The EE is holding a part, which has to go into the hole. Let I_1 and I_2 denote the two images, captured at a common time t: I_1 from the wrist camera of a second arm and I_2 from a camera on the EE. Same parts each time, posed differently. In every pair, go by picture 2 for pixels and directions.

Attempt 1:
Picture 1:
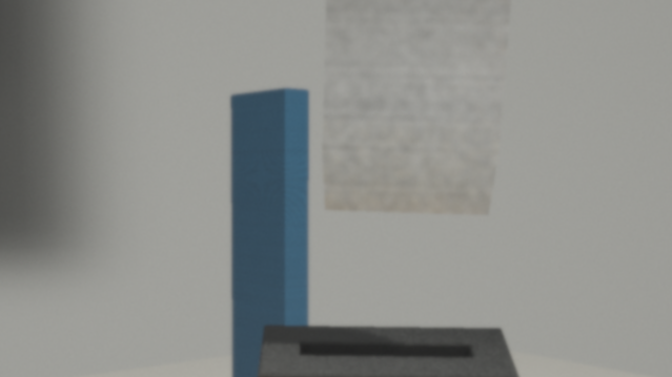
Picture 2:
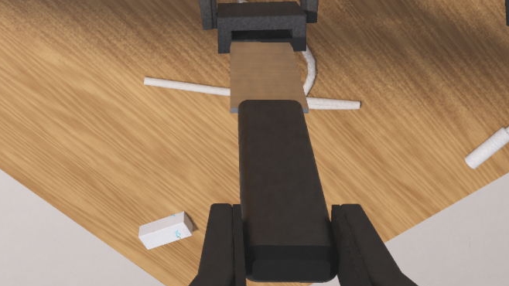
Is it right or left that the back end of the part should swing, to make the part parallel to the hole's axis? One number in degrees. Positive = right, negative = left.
+1
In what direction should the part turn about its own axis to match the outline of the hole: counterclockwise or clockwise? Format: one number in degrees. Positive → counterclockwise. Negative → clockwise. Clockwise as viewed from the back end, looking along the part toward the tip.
+2
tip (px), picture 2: (260, 43)
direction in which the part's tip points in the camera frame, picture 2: [0.01, -0.37, 0.93]

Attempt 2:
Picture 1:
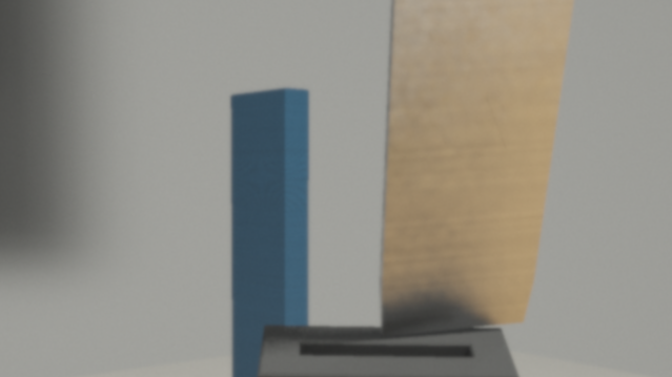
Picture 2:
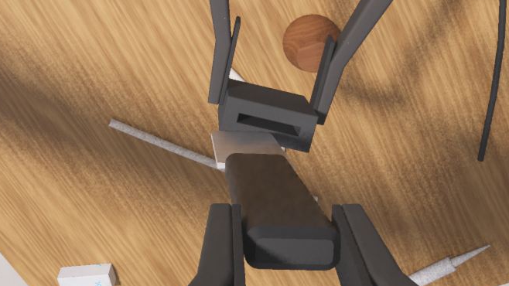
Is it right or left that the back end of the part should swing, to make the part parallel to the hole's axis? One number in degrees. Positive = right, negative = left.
-3
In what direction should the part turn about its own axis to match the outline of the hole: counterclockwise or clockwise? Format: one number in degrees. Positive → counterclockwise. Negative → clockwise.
-11
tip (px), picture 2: (240, 132)
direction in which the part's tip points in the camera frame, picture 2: [-0.05, -0.10, 0.99]

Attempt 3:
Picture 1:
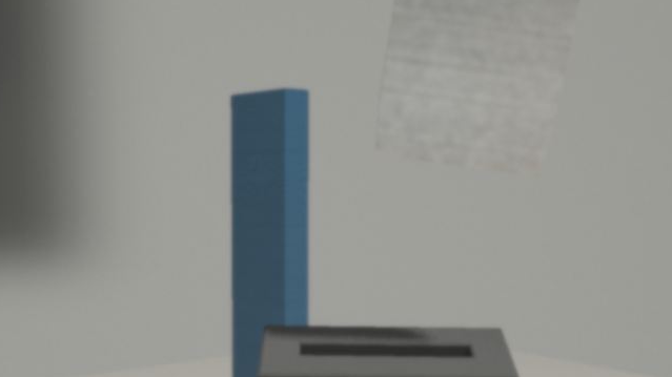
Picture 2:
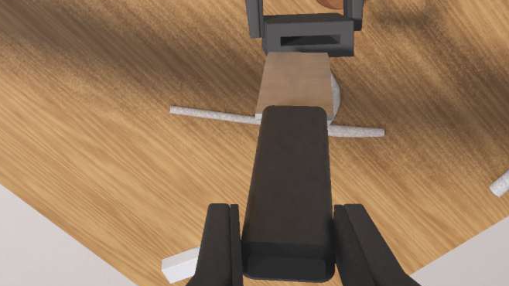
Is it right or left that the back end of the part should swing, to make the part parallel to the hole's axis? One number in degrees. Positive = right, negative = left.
+7
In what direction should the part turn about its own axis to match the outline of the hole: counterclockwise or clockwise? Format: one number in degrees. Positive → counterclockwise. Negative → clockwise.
+1
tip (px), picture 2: (297, 53)
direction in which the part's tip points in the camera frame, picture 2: [0.12, -0.34, 0.93]

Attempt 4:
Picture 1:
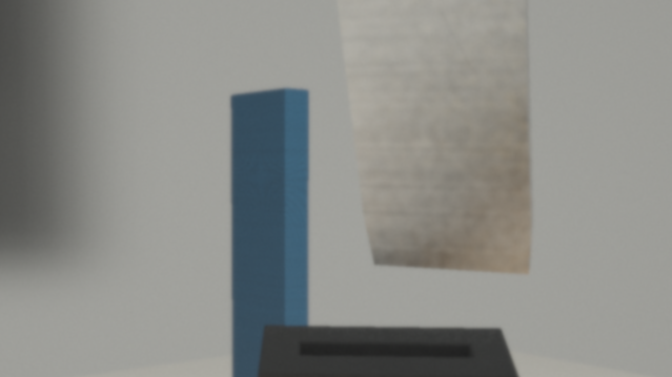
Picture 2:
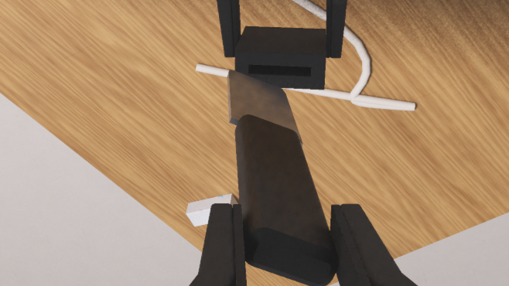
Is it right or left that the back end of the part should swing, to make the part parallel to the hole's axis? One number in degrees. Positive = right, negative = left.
-7
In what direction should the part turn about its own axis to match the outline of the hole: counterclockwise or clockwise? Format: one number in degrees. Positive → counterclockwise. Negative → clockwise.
+21
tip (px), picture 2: (255, 79)
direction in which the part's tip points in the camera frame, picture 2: [-0.01, -0.26, 0.96]
